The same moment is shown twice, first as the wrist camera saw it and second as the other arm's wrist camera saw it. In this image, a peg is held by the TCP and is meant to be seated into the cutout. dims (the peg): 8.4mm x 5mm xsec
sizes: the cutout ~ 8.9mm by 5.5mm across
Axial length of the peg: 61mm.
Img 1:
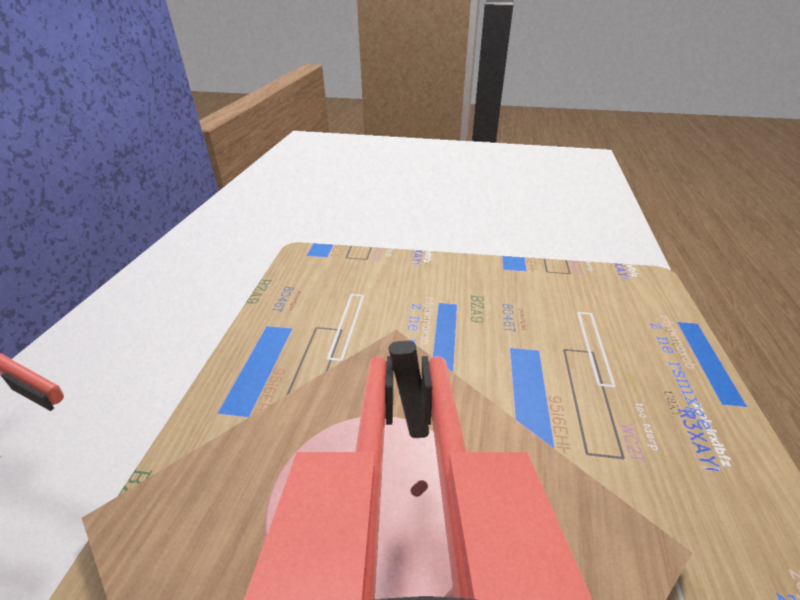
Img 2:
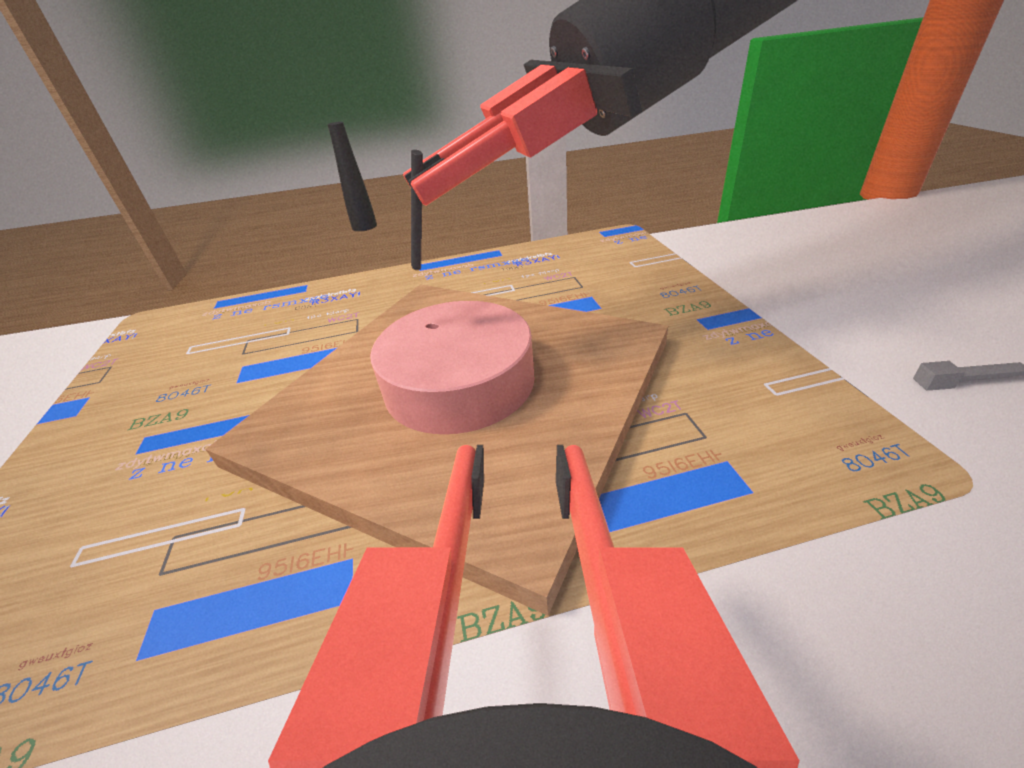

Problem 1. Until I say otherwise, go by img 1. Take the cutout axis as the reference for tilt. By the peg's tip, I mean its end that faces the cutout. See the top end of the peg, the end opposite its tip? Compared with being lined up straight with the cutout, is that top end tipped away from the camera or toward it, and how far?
Toward the camera, 12 degrees.
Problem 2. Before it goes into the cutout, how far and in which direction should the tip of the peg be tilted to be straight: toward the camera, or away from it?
12° toward the camera
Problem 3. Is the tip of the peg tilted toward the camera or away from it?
away
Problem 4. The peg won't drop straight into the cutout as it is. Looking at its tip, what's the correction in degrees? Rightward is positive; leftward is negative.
-6°
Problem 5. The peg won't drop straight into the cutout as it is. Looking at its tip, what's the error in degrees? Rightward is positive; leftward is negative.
+6°
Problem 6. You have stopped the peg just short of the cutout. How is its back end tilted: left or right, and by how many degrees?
Left, 6°
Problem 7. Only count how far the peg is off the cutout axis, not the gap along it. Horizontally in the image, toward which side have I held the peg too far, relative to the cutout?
The left.
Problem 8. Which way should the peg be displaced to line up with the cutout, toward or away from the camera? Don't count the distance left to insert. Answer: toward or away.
toward
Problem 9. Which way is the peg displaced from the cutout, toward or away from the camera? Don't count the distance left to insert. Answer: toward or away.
away
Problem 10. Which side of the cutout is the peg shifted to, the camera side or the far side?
The far side, 1.7 mm.
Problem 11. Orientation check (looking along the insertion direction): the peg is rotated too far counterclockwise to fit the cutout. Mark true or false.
False
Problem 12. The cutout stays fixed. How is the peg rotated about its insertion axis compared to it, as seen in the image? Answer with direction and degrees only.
clockwise 42 degrees
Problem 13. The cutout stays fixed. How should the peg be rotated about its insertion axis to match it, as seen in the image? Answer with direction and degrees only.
counterclockwise 42 degrees
